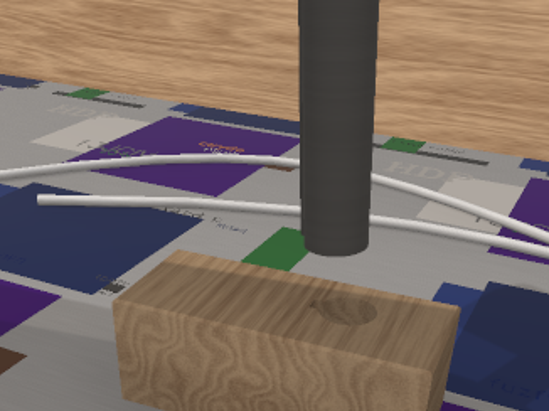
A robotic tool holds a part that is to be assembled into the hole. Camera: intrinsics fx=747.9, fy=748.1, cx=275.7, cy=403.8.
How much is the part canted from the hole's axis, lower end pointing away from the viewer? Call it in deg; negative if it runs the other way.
-1

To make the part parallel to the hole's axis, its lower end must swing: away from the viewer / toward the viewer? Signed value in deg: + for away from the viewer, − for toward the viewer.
1

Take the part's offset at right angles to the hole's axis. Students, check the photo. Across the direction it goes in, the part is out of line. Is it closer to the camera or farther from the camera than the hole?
Closer

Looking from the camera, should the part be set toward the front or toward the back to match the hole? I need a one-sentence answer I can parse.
It should be set toward the back.

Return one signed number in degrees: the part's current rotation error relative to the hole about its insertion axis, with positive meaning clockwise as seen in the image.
26

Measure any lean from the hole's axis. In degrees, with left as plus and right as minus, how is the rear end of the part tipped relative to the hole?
+3°

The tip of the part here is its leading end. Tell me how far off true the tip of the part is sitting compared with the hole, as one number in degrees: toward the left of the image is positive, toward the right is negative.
-3°

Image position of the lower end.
[335, 243]

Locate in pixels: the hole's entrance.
[347, 310]

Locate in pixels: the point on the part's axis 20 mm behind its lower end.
[337, 157]

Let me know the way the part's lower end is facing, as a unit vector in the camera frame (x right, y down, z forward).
[0.03, 0.82, 0.57]

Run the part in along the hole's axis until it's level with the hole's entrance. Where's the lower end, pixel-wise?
[328, 337]

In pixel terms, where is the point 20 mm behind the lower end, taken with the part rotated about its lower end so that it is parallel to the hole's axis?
[343, 157]
